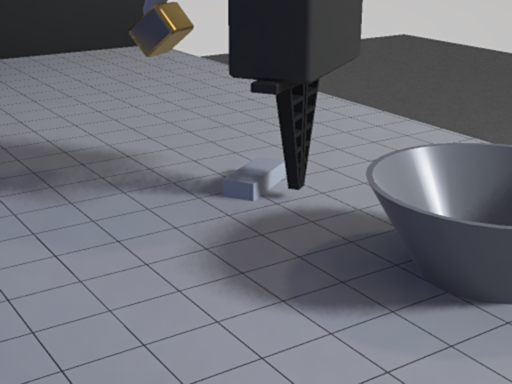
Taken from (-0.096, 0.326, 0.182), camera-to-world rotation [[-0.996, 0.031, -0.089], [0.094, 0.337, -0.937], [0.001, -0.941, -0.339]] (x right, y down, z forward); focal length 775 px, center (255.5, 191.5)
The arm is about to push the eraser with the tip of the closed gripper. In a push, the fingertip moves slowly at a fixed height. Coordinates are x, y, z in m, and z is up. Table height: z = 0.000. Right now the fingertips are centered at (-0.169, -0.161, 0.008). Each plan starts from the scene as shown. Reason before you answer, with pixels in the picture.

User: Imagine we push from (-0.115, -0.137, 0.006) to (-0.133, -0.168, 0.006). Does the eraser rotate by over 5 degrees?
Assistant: Center of mass: (255, 178)
Path: (218, 204) to (241, 187)
The line of the push goes through the center of mass.
That leaves almost no lever to turn it.
Answer: No

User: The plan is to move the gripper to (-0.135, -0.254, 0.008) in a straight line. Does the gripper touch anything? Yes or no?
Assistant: Path of the gripper's tip: (296, 187) to (236, 149)
Height above the table: 0.008 m to 0.008 m
After 0.027 m, a finger hits the eraser at (271, 170).
Answer: Yes

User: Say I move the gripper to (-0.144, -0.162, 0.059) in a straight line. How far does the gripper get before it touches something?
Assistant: Path of the gripper's tip: (296, 187) to (259, 113)
Height above the table: 0.008 m to 0.059 m
Nothing is in the way.
Answer: All the way
